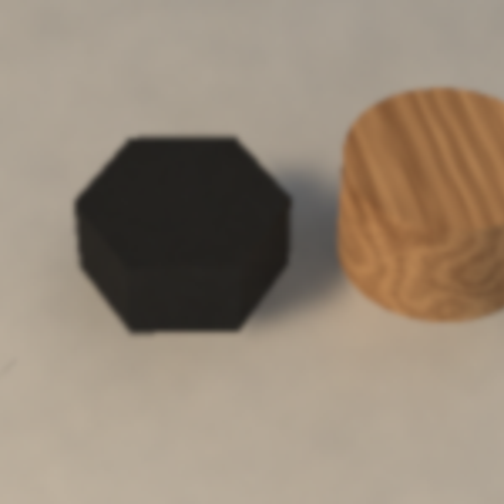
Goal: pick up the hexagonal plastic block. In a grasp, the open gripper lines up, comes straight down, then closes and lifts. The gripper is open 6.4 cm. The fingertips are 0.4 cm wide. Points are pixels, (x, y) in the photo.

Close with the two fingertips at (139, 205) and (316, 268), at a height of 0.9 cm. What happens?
A finger hits the hexagonal plastic block on the way in.
